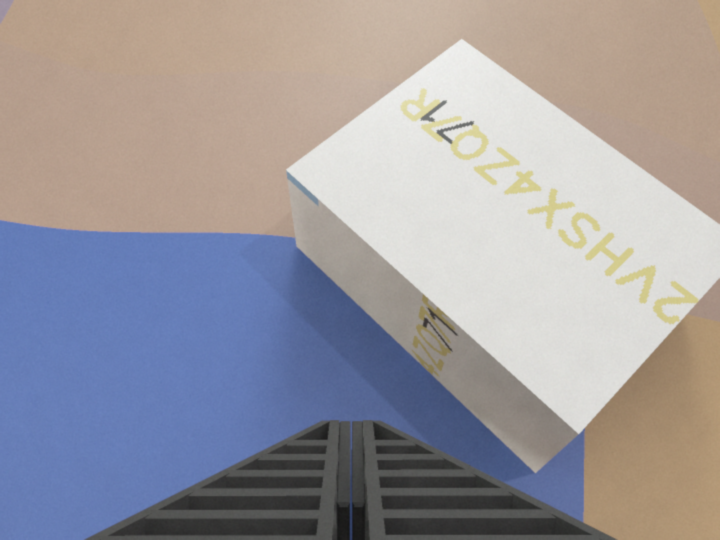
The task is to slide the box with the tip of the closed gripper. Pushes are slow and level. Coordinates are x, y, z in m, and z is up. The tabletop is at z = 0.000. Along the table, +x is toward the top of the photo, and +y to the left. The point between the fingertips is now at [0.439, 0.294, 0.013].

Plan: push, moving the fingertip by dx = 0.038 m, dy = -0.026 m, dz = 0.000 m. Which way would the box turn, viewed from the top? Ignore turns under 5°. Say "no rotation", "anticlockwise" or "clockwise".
no rotation

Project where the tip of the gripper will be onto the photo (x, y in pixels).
[484, 260]

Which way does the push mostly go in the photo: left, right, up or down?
up
